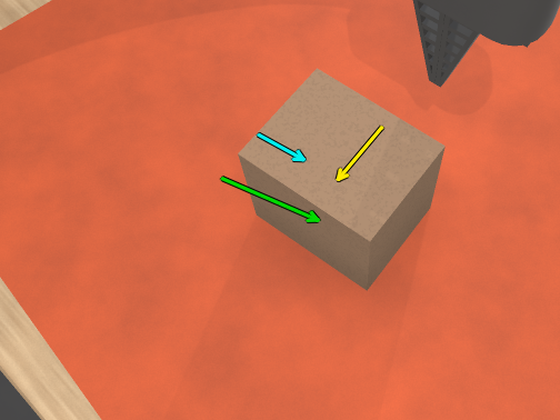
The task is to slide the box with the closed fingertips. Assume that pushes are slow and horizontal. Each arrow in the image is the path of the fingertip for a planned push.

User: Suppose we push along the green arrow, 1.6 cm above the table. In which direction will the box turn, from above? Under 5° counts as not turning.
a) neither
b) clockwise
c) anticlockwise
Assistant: c
